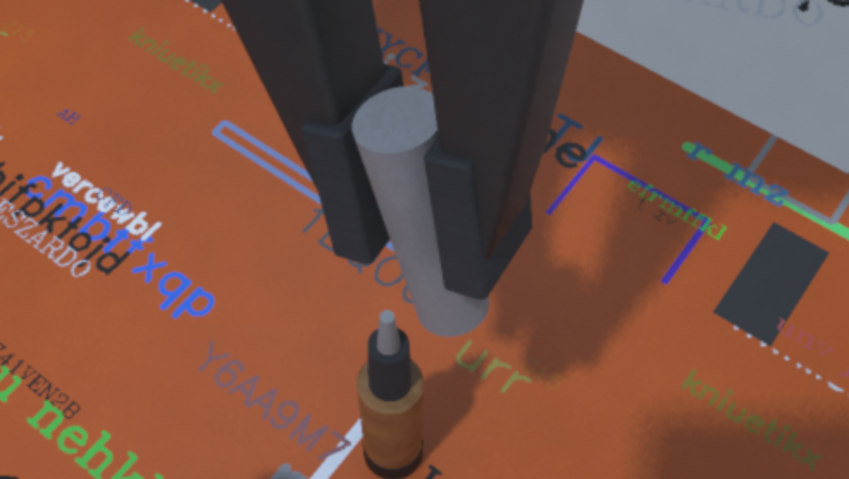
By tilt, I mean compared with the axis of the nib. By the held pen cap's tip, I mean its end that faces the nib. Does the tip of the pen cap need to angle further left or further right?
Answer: Further left
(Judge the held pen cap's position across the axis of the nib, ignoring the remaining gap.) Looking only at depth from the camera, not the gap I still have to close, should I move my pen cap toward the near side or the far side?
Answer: Toward the far side.
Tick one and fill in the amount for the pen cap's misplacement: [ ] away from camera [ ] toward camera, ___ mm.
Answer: Toward camera, 4.5 mm
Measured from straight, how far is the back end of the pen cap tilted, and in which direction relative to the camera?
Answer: 7°, away from the camera
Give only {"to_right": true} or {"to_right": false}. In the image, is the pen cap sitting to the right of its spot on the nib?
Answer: {"to_right": true}
